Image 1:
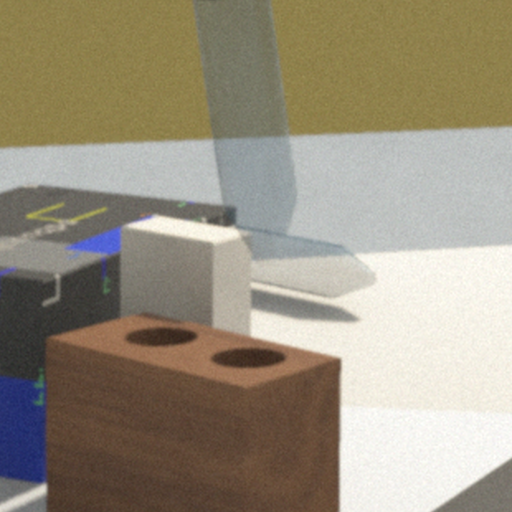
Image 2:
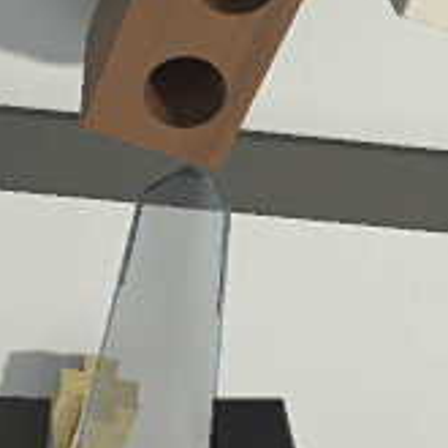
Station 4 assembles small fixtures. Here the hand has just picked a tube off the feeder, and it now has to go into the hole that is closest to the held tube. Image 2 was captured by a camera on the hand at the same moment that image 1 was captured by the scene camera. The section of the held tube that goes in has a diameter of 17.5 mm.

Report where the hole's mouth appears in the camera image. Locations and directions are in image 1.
[248, 357]
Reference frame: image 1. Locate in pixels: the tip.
[269, 265]
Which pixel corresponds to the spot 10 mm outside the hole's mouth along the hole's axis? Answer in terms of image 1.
[248, 316]
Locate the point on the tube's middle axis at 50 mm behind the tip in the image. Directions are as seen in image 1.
[240, 61]
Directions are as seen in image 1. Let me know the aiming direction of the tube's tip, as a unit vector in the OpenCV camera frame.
[0.11, 0.97, 0.19]
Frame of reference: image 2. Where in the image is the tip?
[189, 175]
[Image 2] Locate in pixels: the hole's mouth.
[184, 92]
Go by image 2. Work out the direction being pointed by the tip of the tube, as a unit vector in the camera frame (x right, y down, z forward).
[0.15, -0.41, 0.90]
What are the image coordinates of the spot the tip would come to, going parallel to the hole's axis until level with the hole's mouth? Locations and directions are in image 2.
[183, 113]
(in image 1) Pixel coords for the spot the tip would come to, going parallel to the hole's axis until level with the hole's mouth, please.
[268, 360]
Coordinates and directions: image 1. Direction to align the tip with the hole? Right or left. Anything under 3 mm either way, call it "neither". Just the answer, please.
Left
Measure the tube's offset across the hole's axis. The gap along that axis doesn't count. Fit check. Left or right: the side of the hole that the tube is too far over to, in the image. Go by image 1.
Right
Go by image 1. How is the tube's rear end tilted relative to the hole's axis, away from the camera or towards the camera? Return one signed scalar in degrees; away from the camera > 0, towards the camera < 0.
-5
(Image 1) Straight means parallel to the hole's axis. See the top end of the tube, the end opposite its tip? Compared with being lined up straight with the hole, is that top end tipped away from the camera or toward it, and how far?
Toward the camera, 5 degrees.
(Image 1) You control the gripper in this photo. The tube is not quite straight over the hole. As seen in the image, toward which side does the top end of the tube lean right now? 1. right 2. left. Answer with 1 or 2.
2
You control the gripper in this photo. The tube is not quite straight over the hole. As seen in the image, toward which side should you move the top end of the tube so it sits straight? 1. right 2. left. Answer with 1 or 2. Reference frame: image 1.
1
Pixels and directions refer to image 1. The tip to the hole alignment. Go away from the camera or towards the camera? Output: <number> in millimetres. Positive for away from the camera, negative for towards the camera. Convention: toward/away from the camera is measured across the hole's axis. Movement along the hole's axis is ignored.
2.1
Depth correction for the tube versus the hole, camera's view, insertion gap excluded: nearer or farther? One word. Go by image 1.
farther
